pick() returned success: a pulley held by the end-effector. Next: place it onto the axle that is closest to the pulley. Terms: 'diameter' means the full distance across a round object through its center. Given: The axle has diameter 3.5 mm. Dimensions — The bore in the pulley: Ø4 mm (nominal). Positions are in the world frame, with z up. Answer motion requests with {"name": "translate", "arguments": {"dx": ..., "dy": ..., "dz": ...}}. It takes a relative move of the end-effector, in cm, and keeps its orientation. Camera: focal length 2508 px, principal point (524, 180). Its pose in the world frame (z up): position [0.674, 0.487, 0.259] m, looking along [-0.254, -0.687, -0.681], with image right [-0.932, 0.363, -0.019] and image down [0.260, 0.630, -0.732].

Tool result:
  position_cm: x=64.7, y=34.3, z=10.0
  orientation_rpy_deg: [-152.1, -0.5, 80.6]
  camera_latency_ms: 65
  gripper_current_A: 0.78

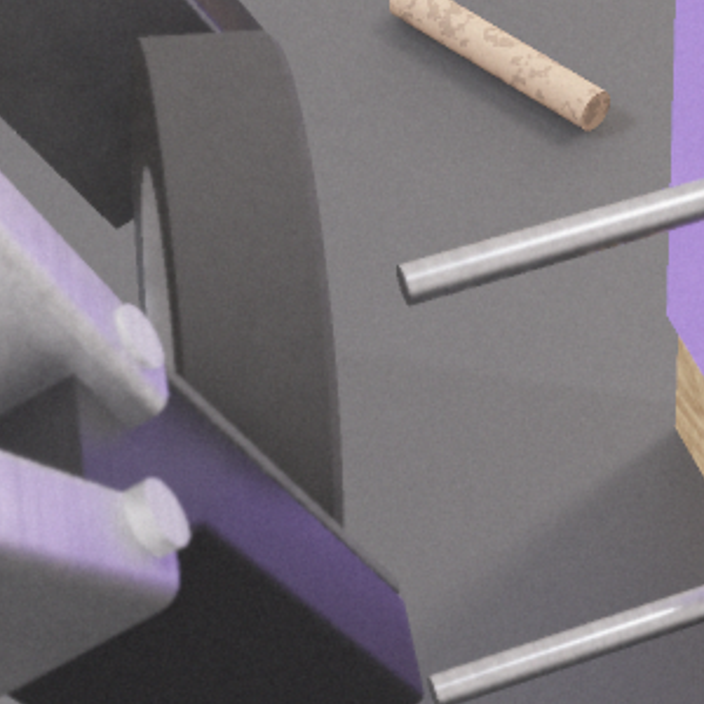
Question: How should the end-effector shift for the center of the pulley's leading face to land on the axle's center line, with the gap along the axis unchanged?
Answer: {"name": "translate", "arguments": {"dx": 0.0, "dy": 0.4, "dz": 0.8}}
